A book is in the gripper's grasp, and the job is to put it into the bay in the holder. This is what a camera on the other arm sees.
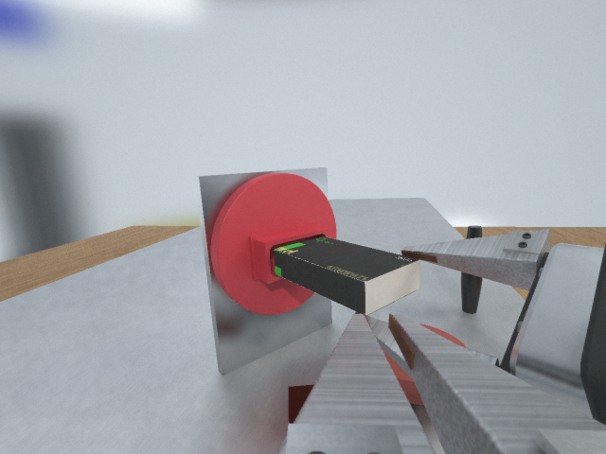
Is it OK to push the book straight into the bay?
Yes. It's lined up and straight, so push it straight in.

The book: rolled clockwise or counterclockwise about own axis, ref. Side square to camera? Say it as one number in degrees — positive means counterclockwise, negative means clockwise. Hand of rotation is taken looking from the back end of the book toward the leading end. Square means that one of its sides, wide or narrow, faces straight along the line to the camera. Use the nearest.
27

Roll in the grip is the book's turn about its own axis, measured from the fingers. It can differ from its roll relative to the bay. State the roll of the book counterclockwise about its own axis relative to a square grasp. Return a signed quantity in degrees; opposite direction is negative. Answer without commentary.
-28
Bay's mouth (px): (300, 254)
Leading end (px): (301, 254)
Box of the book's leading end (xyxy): [273, 236, 326, 274]
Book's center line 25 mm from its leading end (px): (320, 260)
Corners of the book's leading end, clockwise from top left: (273, 249), (325, 236), (326, 259), (275, 274)
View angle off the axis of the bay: 40°
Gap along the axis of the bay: 2.2 mm
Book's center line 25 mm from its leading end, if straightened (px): (320, 260)
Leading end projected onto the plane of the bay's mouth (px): (300, 254)
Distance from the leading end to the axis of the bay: 0.0 mm
